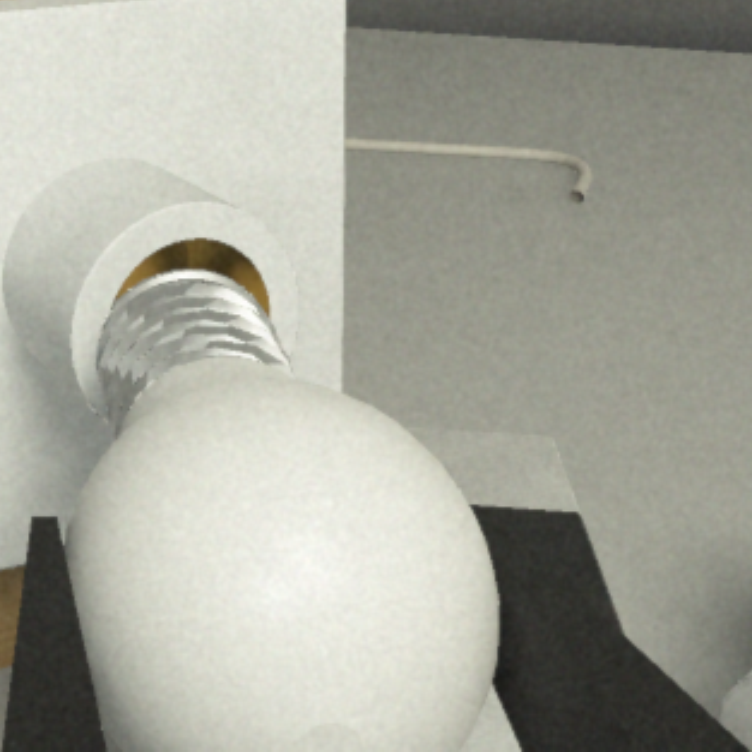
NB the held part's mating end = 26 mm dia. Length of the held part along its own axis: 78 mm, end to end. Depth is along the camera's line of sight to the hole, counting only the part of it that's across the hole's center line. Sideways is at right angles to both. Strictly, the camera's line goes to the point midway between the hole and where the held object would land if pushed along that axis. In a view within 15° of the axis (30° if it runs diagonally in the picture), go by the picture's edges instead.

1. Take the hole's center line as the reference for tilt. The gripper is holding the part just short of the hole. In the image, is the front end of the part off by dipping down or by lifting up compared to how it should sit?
up
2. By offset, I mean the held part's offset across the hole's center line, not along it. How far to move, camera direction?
2 mm away from the camera.
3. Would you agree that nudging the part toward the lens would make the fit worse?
Yes
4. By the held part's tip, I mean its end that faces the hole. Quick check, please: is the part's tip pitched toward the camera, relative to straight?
No
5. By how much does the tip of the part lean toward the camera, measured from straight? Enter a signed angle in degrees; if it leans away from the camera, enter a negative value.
-8°
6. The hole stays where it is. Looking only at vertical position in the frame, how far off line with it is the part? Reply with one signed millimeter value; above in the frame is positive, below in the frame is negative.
-3 mm
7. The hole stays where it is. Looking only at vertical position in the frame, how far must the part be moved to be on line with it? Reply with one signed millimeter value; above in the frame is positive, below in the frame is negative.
+3 mm
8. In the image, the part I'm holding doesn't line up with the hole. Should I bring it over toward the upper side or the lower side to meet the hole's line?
upper
